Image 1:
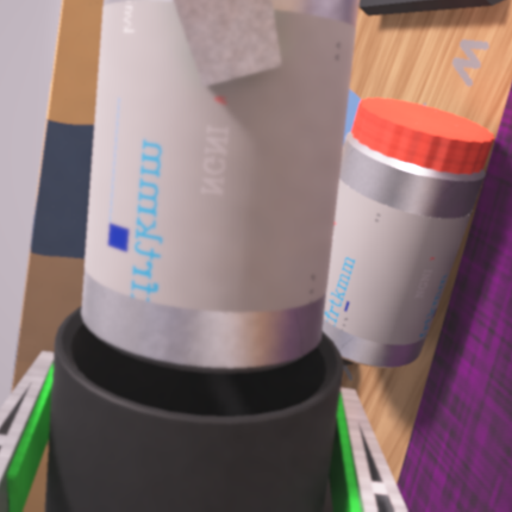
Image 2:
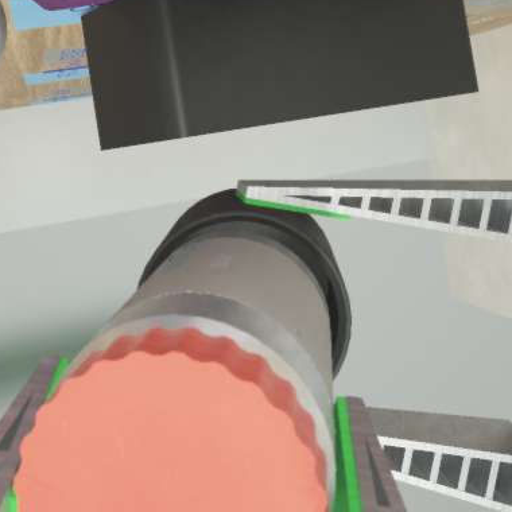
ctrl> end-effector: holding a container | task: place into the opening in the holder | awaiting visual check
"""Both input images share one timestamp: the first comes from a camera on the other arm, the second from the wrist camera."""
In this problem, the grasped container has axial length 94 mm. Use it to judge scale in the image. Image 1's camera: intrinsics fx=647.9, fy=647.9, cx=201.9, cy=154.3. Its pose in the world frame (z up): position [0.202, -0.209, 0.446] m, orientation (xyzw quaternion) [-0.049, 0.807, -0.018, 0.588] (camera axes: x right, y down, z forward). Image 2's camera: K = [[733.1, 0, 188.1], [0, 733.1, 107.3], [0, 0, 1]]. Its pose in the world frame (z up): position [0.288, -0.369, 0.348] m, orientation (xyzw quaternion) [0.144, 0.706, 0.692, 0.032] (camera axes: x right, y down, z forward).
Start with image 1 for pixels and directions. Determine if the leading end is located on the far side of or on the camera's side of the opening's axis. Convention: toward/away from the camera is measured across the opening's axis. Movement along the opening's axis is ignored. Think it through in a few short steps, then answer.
Image 1: leading end at (201, 324), opening at (200, 339)
Image 2: leading end at (235, 321), opening at (240, 319)
Let g be the gap along the axis, d the offset away from image 1's camera, and s the offset to the right in image 1
s ≈ 0.0 mm
In image 1 it looks 3.1 mm out along the axis: 0.9 g + 0.43 d = 3.1
In image 2 it looks -1.3 mm across the axis (right is positive): -1.0 d + 0.04 s = -1.3
Solving: g = 2.8 mm, d = 1.3 mm
Final answer: far side
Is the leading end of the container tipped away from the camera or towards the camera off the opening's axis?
towards
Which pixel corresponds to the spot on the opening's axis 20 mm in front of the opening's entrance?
(208, 250)
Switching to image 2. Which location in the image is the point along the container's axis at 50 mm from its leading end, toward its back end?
(208, 394)
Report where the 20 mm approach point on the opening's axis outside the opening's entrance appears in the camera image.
(237, 343)
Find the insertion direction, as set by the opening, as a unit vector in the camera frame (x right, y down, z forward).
[0.11, -0.03, 0.99]
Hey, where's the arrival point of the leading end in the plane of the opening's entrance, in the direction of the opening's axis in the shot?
(236, 318)
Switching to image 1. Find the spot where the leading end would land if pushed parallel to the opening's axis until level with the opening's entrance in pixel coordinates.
(200, 336)
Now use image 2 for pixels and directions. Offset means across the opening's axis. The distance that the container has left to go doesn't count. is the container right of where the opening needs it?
no
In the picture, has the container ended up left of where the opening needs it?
Yes
